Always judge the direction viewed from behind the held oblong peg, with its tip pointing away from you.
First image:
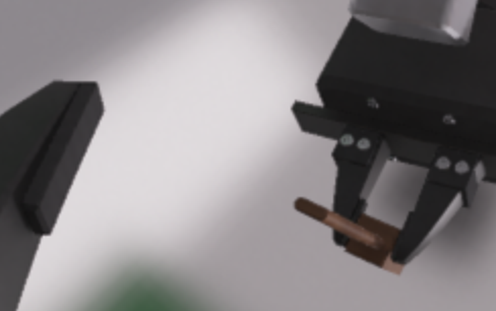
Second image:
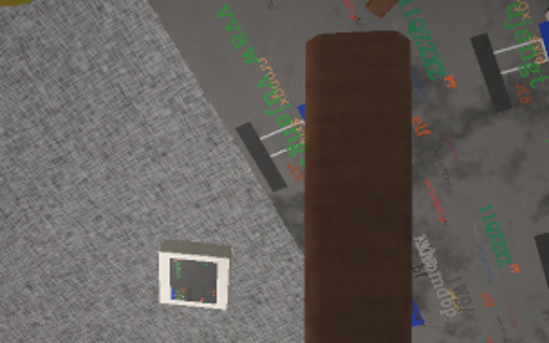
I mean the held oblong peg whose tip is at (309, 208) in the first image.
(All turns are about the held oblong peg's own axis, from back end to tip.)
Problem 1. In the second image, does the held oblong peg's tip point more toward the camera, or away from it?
Away
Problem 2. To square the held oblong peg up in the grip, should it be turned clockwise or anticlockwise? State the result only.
Clockwise
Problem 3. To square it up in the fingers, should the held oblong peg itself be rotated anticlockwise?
No
